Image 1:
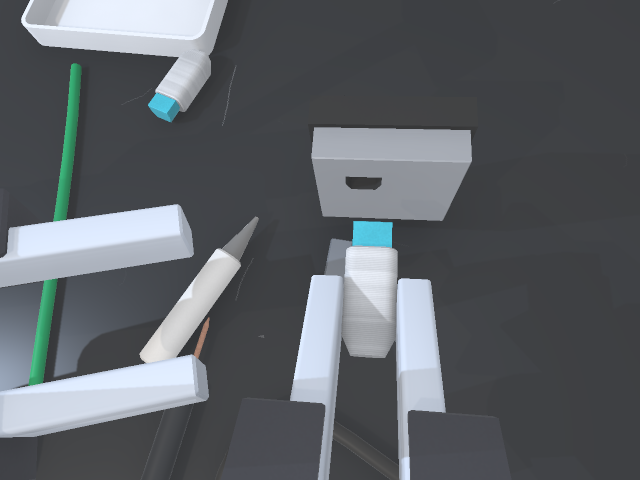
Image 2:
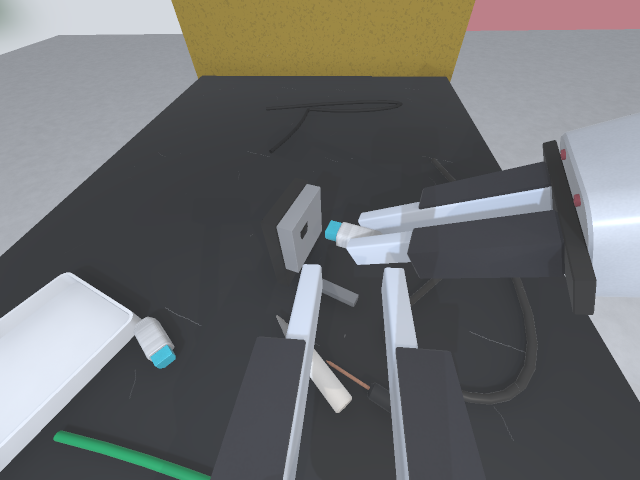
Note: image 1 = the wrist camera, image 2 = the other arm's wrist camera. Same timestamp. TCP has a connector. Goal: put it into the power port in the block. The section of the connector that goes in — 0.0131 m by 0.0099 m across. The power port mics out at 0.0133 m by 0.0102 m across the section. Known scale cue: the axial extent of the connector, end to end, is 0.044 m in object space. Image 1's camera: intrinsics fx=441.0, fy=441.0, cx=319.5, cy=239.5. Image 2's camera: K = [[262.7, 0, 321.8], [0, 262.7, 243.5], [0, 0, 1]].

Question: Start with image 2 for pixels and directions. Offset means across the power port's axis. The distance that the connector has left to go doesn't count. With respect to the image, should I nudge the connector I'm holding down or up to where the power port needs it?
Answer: down
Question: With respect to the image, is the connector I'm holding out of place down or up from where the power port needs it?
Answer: up
